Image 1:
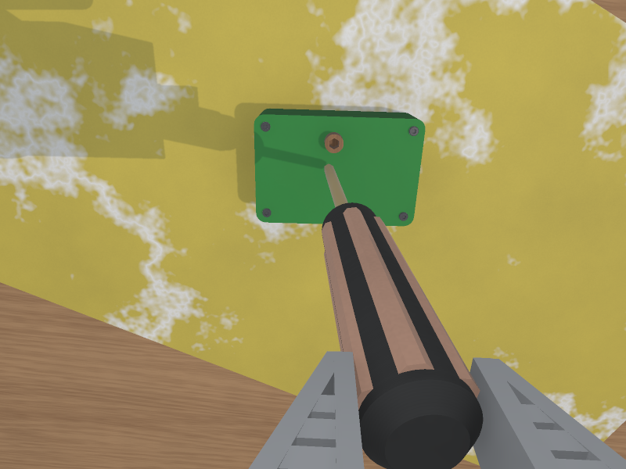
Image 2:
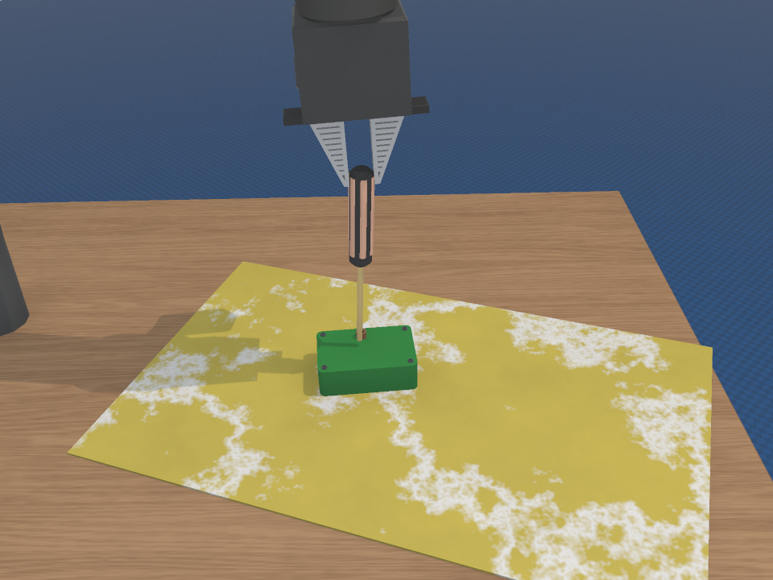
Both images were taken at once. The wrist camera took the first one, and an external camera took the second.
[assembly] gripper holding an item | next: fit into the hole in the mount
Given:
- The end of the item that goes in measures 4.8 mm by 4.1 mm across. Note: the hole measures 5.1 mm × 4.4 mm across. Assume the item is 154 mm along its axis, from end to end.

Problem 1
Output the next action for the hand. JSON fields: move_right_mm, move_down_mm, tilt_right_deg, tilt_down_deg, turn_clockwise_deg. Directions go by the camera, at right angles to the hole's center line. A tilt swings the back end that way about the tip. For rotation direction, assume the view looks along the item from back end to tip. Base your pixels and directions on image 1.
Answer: {"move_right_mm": 2.4, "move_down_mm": -11.5, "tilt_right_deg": -3, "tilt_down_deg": 0, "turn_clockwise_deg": 0}
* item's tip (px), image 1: (328, 168)
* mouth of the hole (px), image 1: (334, 143)
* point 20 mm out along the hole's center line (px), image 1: (336, 152)
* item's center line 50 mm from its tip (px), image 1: (340, 201)
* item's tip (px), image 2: (359, 339)
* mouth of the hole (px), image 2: (361, 331)
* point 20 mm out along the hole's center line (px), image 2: (360, 312)
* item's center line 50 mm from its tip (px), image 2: (360, 289)
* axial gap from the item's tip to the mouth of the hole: 0 mm
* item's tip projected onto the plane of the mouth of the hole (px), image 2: (359, 340)
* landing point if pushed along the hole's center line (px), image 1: (328, 168)

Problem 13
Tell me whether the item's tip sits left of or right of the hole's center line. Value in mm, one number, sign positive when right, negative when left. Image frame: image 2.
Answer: -2

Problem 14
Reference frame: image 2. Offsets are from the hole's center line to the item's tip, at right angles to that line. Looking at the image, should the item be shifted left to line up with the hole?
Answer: No
